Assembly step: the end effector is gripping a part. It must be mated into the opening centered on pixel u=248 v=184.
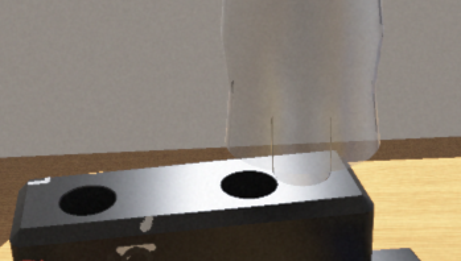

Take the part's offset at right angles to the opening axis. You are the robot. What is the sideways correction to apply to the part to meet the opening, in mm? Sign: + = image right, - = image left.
-7.6 mm
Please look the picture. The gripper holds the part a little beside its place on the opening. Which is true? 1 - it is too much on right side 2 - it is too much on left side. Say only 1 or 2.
1
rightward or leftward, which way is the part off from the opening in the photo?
rightward
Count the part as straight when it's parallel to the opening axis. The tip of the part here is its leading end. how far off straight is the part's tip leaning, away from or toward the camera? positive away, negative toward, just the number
-2°
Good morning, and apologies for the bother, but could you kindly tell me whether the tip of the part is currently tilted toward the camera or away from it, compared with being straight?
Toward
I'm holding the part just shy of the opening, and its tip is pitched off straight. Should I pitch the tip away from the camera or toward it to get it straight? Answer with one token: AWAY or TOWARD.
AWAY
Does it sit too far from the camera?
No.
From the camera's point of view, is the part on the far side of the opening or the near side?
The near side
